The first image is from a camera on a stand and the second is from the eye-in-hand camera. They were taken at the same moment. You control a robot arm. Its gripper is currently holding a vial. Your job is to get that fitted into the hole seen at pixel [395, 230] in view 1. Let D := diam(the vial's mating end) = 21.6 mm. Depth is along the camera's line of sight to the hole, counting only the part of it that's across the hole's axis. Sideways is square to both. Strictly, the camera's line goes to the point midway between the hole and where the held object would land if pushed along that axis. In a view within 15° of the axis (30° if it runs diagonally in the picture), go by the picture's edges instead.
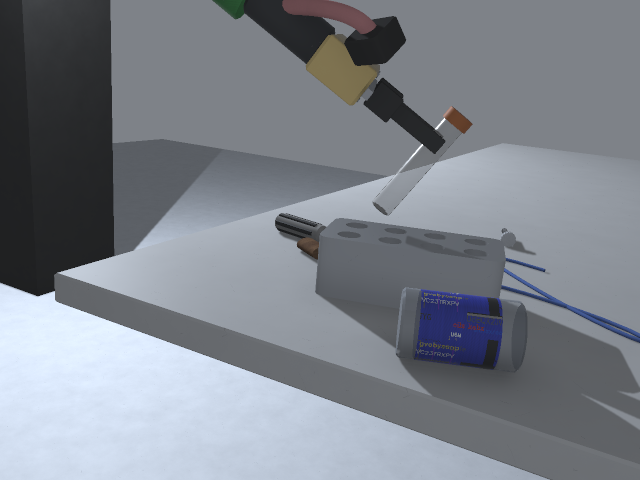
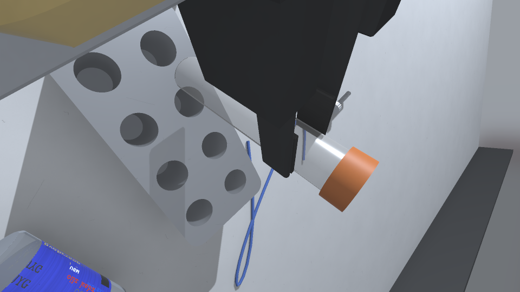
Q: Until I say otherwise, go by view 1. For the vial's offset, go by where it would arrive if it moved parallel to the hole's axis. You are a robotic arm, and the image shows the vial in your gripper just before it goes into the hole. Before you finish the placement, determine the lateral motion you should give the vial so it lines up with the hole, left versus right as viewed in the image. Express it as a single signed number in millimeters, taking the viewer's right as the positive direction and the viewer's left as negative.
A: +17.6 mm
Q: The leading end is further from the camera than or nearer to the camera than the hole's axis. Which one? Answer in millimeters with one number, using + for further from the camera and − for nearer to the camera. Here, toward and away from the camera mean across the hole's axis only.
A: 4.1
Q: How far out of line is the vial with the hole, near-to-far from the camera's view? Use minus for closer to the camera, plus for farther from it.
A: +4.1 mm
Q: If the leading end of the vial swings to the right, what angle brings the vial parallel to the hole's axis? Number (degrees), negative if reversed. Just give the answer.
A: 34.0
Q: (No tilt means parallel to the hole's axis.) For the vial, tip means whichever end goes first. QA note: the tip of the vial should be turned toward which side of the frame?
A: Right
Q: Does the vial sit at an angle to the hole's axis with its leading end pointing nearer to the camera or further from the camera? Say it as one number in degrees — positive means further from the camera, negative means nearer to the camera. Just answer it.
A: 3.1
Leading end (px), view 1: (380, 208)
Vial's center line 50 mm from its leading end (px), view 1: (414, 170)
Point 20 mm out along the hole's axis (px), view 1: (398, 210)
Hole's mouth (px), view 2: (189, 102)
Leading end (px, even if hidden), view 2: (189, 73)
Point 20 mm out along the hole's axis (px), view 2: (201, 100)
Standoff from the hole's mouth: 19.4 mm
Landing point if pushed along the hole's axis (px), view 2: (178, 77)
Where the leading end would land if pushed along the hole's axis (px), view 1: (378, 227)
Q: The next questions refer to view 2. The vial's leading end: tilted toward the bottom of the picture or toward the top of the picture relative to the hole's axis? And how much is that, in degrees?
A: Up, 32.9°
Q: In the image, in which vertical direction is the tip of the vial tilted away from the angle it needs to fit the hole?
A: Up
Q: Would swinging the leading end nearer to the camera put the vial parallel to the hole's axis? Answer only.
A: No
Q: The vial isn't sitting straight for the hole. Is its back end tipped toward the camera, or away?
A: Away
